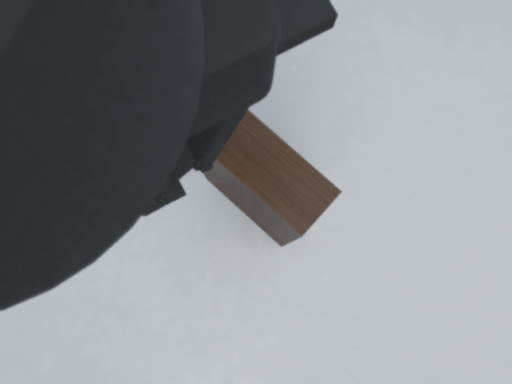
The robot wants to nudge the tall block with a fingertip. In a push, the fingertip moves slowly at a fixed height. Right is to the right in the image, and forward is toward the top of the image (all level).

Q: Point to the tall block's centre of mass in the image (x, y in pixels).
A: (254, 183)
